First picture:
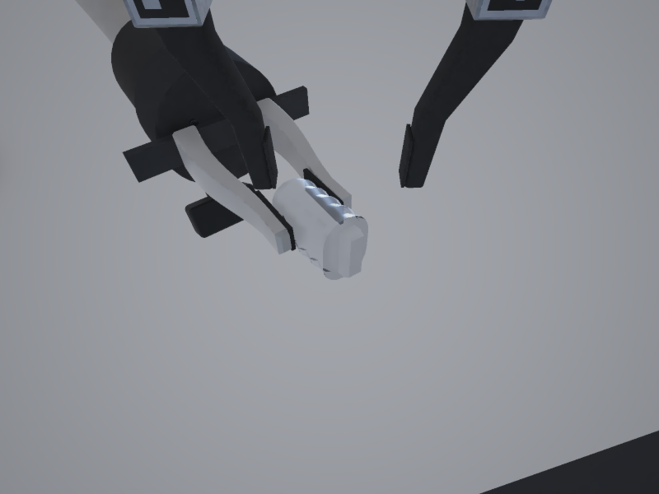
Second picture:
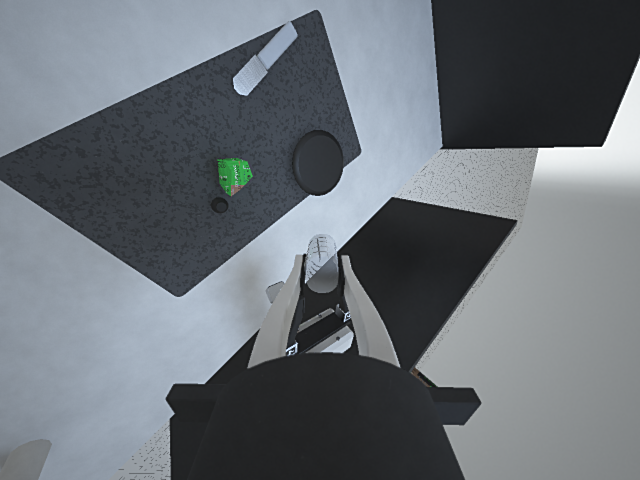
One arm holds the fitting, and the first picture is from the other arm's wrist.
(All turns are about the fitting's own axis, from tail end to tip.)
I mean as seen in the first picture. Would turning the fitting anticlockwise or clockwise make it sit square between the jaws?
anticlockwise

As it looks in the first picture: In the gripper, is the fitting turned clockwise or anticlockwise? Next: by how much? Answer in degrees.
clockwise, 8.7 deg

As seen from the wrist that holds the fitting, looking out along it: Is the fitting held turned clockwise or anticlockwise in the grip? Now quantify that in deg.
anticlockwise, 8.7 deg
